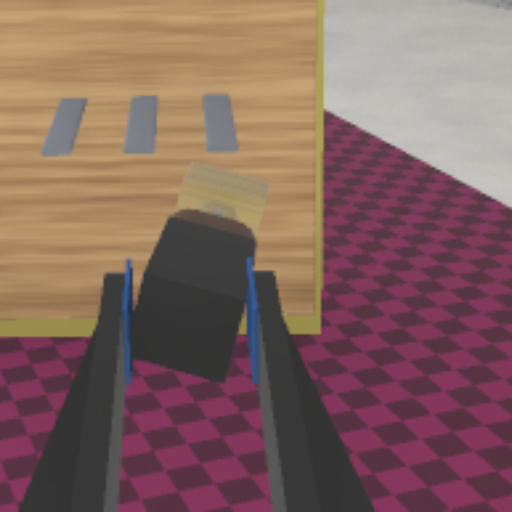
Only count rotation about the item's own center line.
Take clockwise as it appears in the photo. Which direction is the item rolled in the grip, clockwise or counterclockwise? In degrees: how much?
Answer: 15.0 degrees clockwise

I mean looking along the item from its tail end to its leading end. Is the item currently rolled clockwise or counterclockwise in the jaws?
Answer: Clockwise

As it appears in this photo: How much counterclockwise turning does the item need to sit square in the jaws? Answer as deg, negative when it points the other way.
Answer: 15.0

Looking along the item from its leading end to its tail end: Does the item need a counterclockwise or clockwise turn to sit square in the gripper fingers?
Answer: Clockwise
